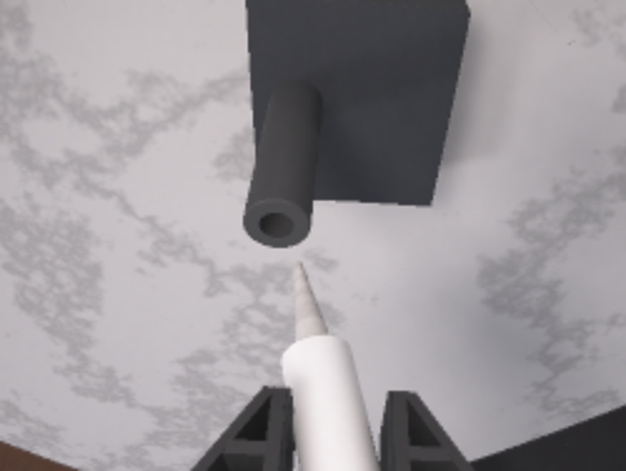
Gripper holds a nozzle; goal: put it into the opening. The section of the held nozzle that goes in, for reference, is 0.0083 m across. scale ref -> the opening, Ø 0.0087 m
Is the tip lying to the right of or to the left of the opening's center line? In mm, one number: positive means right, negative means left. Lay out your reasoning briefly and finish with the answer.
Tip at [297, 262], opening at [276, 225]
Gap along the axis ≈ 10.4 mm
Pushed straight in, it lands at [301, 231]
Its miss has a component of 25.0 px right
Scale that way ≈ 4.06 px/mm
Offset = 25.0 / 4.06 = 6.2 mm
So: 6.2
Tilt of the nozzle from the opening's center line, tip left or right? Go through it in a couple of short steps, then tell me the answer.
Tip at [297, 262]
50 mm back along its center line: [337, 456]
If it were straight, that would be at [278, 463]
The difference has a component of 56.8 px right
At about 5.33 px/mm, that's 56.8 / 5.33 = 10.7 mm
Its rear end leans asin(10.7 / 50) = 12° that way, so its tip points left
So: Left
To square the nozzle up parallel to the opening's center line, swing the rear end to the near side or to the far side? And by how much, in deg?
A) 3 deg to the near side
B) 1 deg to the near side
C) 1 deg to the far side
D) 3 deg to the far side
D
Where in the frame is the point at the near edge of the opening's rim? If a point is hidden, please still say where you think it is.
[277, 212]
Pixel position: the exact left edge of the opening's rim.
[259, 223]
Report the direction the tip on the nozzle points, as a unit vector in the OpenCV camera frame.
[-0.19, -0.81, 0.55]
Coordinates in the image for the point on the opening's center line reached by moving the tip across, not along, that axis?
[271, 256]
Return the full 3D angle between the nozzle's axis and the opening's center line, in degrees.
13
